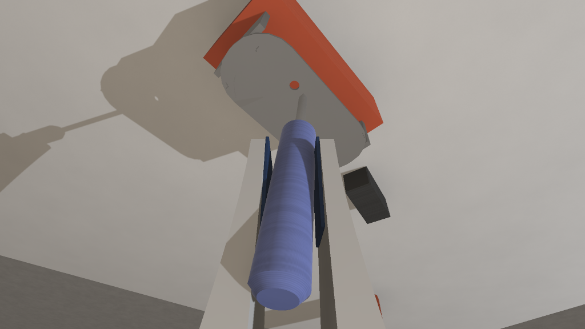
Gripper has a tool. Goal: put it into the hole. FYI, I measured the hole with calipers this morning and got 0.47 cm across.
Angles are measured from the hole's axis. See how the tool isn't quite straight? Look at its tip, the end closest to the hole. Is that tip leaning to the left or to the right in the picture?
Right
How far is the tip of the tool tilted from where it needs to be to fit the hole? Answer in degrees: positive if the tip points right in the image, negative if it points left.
+2.5°
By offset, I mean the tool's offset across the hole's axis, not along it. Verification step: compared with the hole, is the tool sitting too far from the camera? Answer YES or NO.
NO
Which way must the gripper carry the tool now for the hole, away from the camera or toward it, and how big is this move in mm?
Away from the camera, 1 mm.
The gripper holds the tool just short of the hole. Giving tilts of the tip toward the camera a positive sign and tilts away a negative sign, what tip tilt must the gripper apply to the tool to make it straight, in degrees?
+3.9°
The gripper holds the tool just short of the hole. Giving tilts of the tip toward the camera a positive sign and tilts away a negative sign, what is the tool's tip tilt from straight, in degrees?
-3.9°
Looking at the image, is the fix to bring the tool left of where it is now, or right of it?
The fix is to bring it left.
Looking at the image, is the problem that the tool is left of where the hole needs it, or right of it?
It's right of it.
